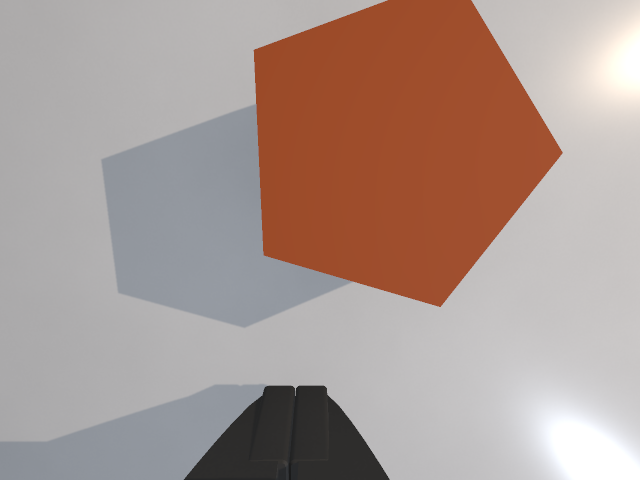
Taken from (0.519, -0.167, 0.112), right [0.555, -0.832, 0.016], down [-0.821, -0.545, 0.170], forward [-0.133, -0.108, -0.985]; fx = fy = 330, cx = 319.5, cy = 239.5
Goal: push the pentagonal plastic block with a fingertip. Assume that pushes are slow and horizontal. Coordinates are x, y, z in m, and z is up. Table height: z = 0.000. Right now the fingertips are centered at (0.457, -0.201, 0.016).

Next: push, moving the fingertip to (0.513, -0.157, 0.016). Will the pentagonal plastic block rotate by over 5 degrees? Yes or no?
Yes

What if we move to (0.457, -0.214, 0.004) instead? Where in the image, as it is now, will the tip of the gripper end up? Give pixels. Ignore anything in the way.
(327, 401)

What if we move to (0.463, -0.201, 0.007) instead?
(306, 376)

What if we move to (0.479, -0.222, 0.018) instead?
(390, 389)
